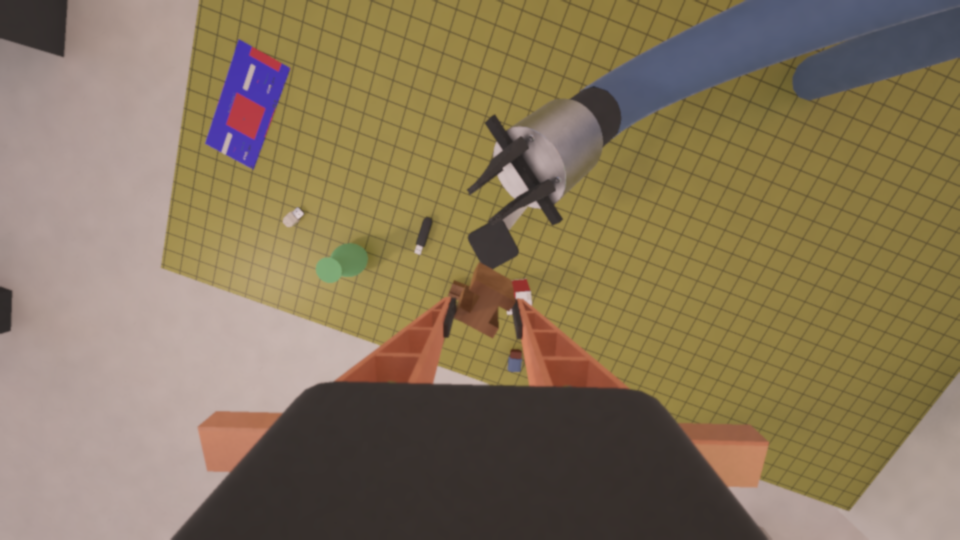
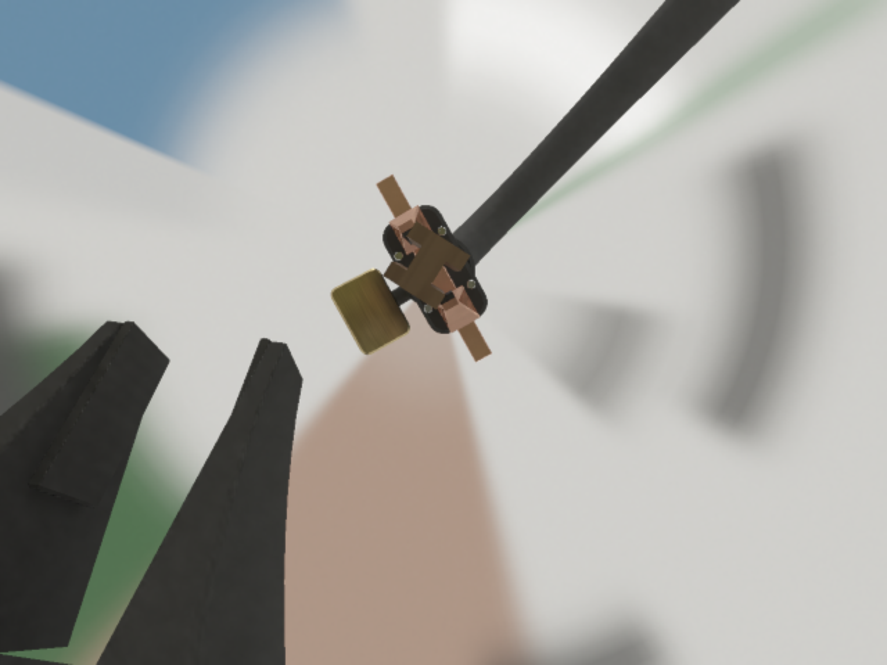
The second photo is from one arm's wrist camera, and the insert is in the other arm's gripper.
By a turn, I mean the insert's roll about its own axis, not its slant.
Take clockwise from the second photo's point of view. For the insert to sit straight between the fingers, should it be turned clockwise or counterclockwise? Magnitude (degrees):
Clockwise, 28°
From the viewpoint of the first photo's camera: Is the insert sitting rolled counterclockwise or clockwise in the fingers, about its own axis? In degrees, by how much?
Clockwise, 28°
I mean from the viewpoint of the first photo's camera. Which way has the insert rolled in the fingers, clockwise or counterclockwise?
Clockwise
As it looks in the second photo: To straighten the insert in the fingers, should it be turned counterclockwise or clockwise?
Clockwise
